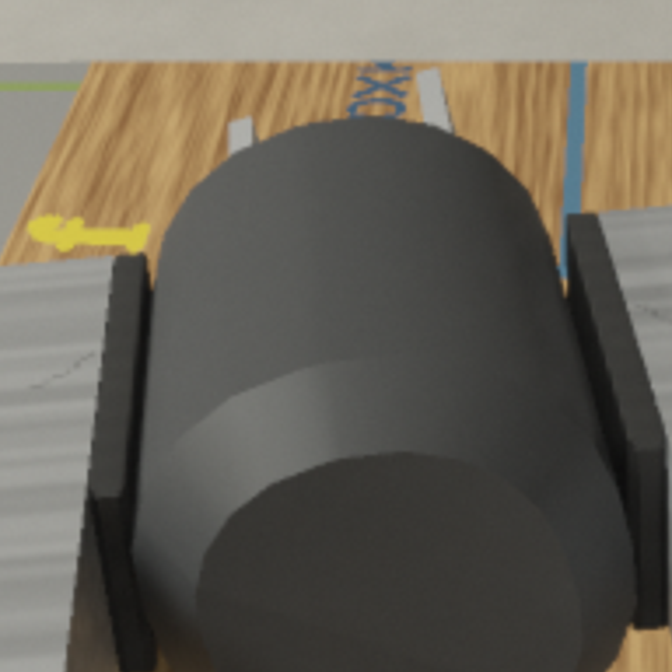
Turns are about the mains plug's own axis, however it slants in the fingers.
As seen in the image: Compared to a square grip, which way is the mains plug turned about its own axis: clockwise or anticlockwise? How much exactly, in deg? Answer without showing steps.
11 deg anticlockwise
